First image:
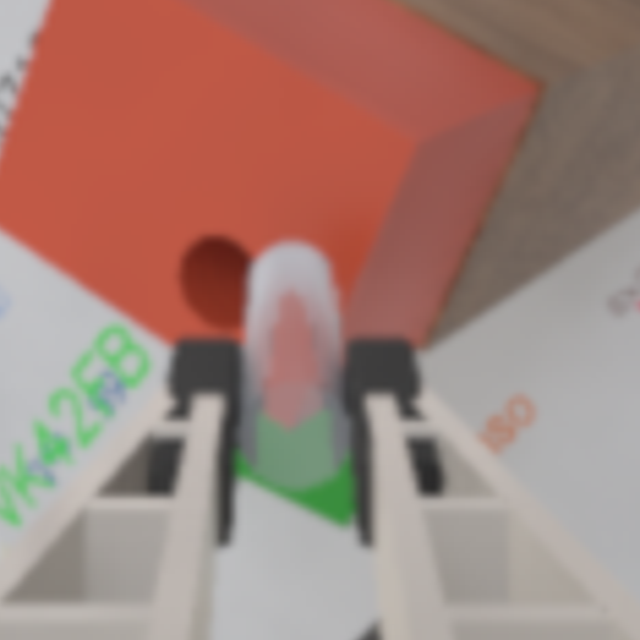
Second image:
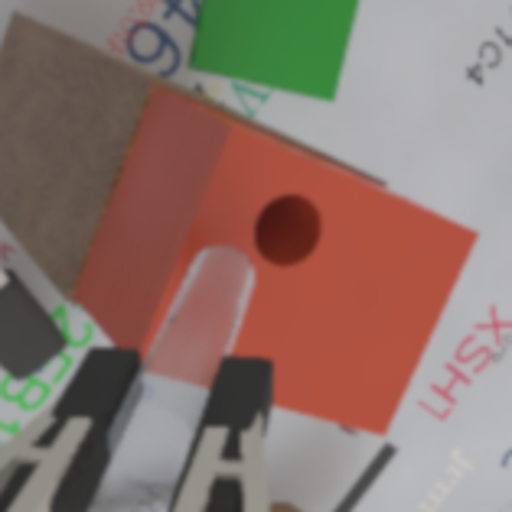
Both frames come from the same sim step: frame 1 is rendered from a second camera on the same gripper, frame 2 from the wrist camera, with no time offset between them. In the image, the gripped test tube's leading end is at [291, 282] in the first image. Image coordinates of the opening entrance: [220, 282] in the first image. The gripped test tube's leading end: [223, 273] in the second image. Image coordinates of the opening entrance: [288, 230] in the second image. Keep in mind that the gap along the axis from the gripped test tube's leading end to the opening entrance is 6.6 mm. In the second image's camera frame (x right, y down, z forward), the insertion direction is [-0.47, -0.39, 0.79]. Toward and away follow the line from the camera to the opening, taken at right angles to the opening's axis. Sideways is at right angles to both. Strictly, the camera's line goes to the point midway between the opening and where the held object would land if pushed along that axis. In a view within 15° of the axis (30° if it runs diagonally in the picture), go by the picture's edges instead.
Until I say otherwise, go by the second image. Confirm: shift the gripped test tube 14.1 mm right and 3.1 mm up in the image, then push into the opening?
No. Swing the gripped test tube's back end 30° right, pivoting on its tip. Then make that move, and guide it straight in.
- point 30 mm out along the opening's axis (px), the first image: [76, 354]
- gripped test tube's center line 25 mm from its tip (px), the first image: [292, 342]
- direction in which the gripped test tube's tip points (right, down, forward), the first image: [0.00, -0.17, 0.98]
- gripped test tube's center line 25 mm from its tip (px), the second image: [196, 339]
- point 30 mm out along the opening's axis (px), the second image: [375, 286]
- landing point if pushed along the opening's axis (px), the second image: [208, 261]
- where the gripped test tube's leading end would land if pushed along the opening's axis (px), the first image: [319, 268]
